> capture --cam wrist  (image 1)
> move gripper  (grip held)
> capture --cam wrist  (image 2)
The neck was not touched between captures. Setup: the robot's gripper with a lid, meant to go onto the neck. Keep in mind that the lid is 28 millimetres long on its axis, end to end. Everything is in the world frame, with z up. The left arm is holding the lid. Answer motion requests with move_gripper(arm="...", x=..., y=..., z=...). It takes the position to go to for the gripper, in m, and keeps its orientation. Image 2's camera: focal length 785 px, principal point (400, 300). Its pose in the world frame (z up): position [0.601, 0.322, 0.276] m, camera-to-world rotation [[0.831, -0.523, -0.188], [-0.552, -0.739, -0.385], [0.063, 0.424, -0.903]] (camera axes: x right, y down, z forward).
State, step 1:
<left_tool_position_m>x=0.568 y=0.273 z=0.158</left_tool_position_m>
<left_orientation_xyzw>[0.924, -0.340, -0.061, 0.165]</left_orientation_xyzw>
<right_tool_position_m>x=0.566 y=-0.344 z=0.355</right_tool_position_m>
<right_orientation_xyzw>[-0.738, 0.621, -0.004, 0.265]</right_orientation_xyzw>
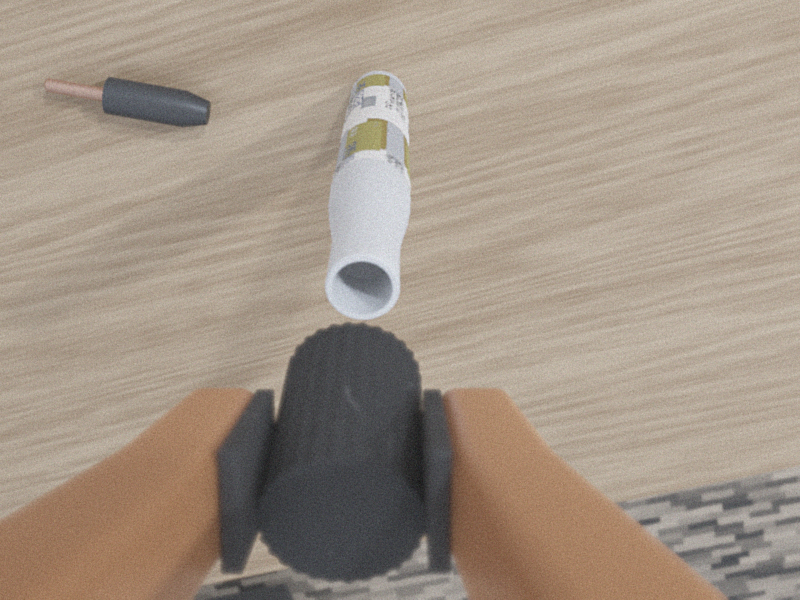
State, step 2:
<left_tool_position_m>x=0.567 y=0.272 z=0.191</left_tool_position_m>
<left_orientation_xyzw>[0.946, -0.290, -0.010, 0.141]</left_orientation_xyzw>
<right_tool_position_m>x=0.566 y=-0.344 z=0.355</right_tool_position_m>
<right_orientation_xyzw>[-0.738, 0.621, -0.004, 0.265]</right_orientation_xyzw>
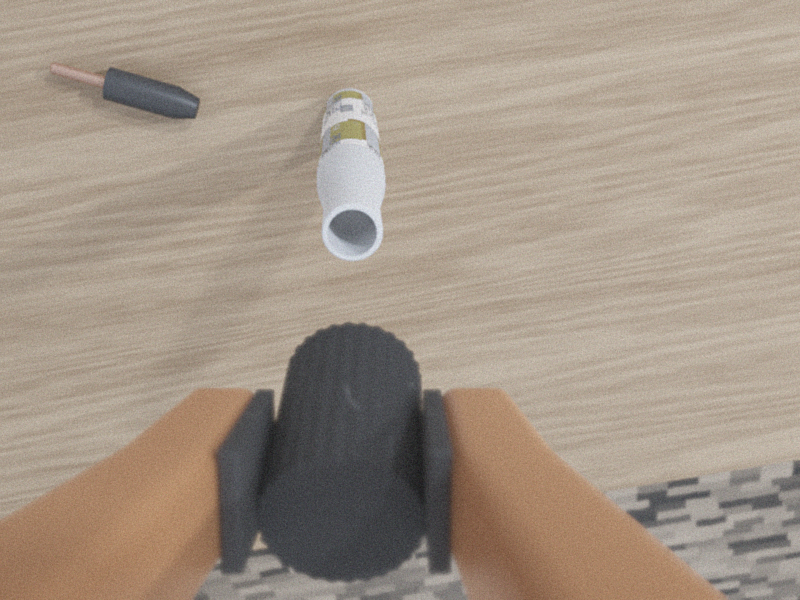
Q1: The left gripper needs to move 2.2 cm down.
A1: move_gripper(arm="left", x=0.567, y=0.272, z=0.169)
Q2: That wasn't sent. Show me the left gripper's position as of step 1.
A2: x=0.568 y=0.273 z=0.158
